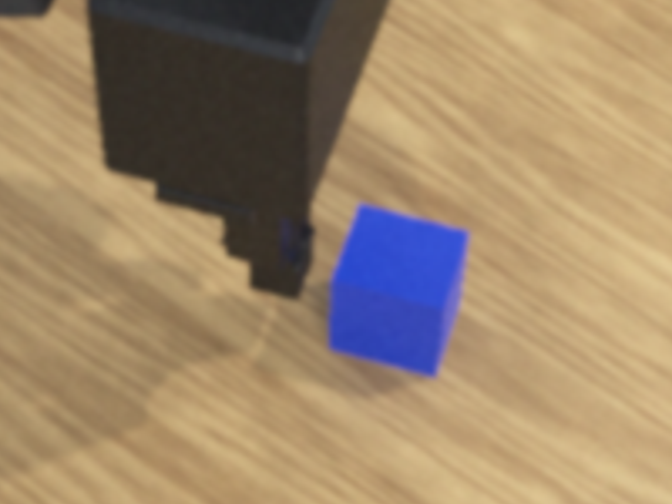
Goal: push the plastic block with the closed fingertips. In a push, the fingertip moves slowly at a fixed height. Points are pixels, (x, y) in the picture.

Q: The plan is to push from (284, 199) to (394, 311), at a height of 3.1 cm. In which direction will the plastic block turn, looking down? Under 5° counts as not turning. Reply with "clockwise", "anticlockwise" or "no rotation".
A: anticlockwise
